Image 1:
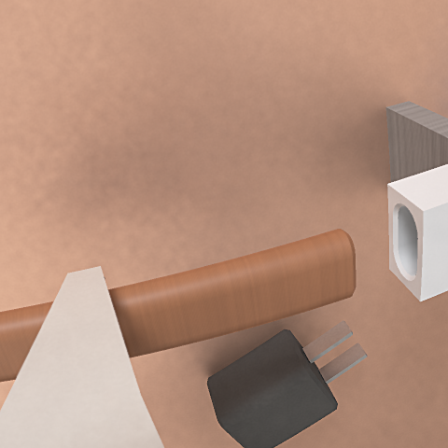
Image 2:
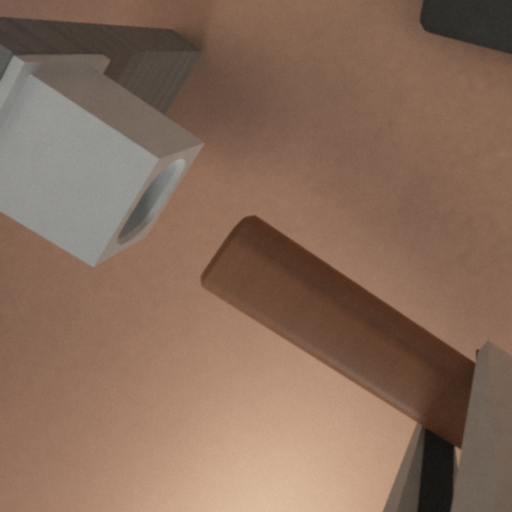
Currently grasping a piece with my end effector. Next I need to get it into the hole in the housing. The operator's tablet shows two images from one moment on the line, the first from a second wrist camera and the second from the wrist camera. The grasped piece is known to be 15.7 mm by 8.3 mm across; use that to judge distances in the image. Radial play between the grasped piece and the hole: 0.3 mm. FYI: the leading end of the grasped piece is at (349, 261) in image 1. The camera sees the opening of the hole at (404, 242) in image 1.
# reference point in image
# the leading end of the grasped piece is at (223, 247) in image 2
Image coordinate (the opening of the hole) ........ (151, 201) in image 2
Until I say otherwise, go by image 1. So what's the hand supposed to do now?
It's lined up and straight, so push it straight in.
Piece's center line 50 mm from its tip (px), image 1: (109, 326)
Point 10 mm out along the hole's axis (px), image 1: (364, 257)
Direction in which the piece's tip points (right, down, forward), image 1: [0.97, -0.24, -0.02]
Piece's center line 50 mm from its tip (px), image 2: (456, 398)
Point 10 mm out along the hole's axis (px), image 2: (205, 236)
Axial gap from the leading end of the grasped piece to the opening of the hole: 13 mm
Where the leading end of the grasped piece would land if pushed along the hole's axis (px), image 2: (152, 201)
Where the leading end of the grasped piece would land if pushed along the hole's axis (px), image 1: (404, 242)

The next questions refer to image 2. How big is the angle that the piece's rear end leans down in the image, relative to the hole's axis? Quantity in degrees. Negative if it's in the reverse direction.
0
